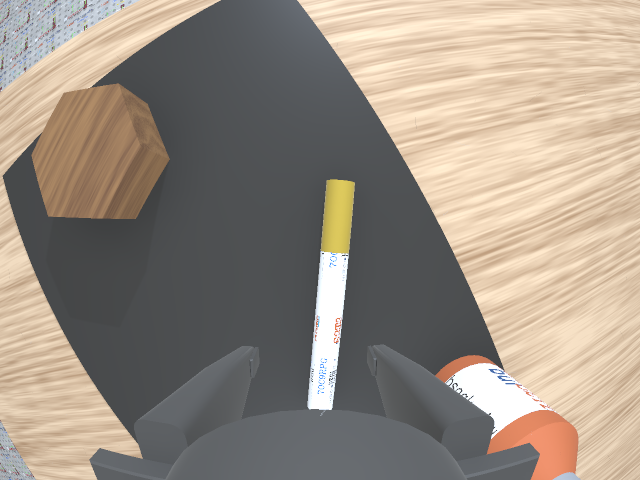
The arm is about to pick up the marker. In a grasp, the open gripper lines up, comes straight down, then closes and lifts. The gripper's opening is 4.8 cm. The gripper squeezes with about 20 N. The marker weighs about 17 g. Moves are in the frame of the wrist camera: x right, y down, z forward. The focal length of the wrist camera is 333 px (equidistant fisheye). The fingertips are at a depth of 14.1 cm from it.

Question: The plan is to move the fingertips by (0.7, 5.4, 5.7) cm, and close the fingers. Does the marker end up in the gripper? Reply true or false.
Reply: true

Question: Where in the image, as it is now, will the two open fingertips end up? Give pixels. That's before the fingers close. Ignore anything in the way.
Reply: (288, 402) and (362, 401)

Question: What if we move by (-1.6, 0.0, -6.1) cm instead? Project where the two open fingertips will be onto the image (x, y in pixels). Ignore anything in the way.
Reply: (170, 417) and (338, 426)

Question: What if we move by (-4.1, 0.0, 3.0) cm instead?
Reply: (196, 332) and (281, 335)

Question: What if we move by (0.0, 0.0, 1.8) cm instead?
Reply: (264, 343) and (361, 342)

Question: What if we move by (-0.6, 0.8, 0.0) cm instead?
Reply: (246, 369) and (352, 369)

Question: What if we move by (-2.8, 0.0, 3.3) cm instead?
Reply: (219, 332) and (306, 334)

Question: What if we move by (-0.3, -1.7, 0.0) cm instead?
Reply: (251, 319) and (361, 318)

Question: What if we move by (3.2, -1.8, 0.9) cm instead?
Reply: (330, 311) and (430, 307)
